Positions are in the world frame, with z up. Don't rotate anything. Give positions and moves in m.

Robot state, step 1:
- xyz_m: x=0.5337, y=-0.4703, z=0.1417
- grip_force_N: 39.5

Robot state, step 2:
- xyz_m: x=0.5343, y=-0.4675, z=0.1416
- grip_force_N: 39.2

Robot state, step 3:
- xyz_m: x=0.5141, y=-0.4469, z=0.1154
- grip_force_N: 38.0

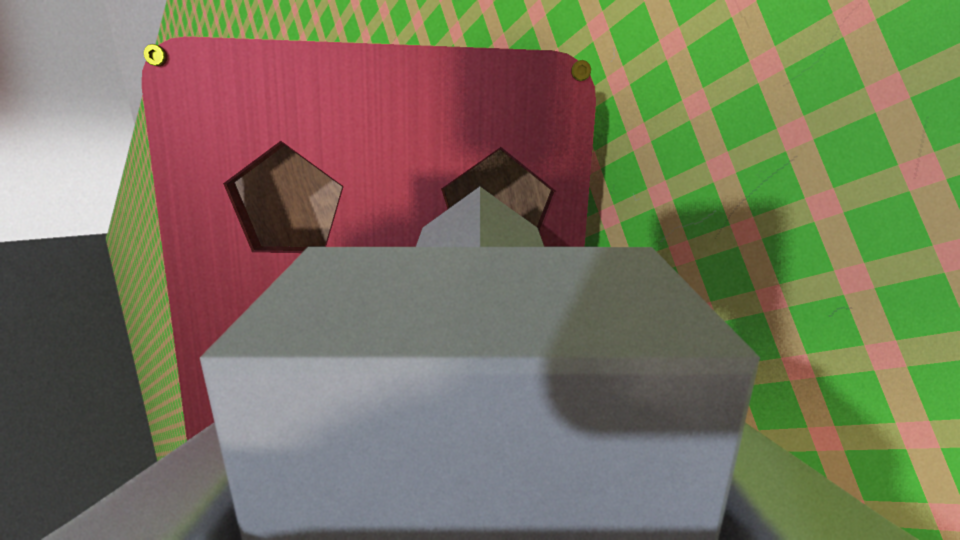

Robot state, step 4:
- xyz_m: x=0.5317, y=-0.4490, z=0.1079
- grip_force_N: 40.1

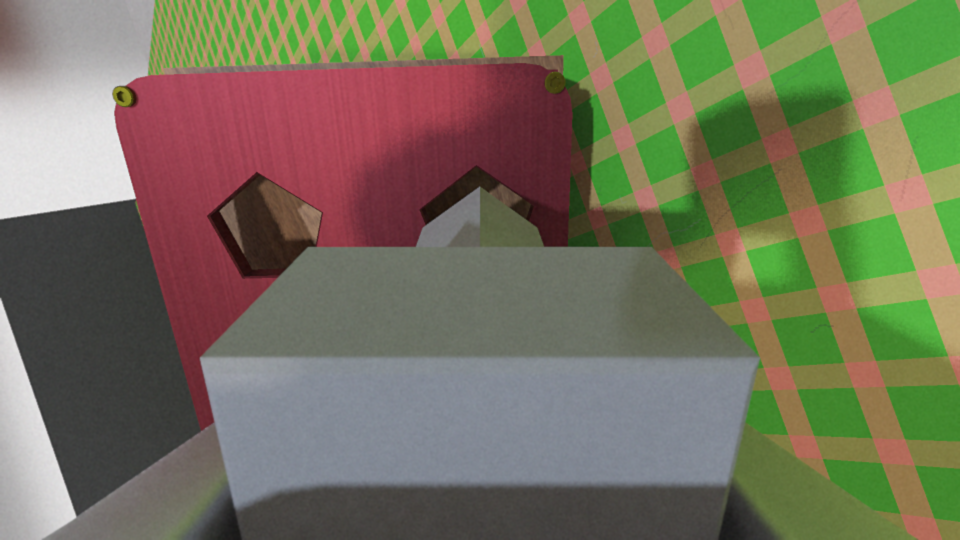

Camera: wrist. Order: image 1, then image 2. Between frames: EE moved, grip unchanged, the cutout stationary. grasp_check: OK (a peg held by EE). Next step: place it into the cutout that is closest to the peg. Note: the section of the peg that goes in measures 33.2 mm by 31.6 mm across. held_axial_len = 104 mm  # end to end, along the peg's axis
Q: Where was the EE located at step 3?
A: x=0.5141, y=-0.4469, z=0.1154
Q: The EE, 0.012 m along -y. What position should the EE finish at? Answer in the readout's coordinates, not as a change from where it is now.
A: x=0.5317, y=-0.4610, z=0.1079
